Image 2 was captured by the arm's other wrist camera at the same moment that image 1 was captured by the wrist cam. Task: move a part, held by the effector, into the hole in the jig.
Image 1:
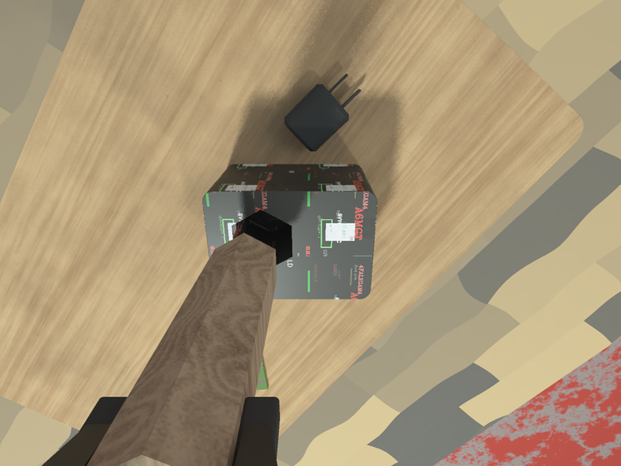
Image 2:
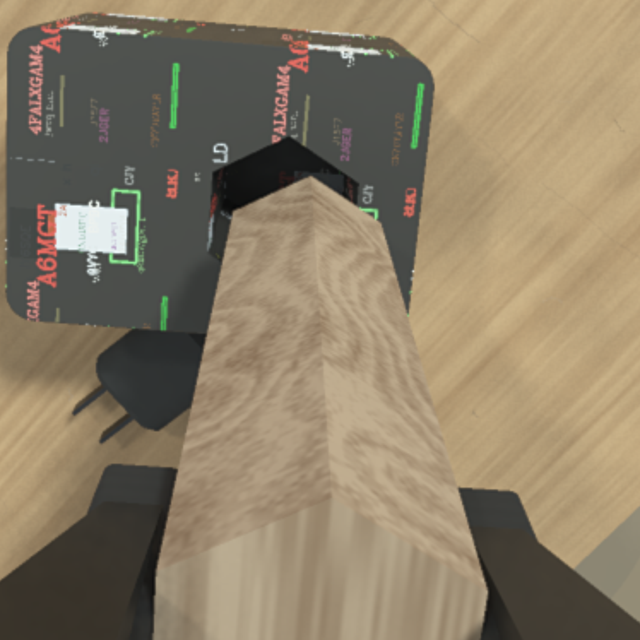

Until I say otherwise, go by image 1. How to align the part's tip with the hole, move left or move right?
right

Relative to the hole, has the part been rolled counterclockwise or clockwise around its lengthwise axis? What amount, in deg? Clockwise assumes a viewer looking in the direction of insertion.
0°

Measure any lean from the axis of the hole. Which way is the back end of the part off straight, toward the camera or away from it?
Toward the camera, by 2°.

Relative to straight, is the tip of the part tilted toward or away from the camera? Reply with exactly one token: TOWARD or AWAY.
AWAY

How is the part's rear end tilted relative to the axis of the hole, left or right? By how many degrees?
left, 1°

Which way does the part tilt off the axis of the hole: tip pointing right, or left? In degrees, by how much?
right, 1°

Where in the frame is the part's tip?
(246, 264)

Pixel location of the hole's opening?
(262, 241)

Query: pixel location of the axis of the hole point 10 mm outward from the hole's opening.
(260, 248)

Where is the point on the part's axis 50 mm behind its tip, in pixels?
(225, 321)

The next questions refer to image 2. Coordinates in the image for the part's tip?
(303, 257)

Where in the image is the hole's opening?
(282, 218)

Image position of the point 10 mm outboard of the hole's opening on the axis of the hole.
(282, 229)

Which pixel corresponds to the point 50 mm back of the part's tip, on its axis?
(306, 353)

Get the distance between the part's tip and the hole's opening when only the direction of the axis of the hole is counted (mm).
30 mm

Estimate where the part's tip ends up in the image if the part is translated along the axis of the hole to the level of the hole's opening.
(303, 222)

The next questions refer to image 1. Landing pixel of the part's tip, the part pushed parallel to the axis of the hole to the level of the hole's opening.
(254, 240)
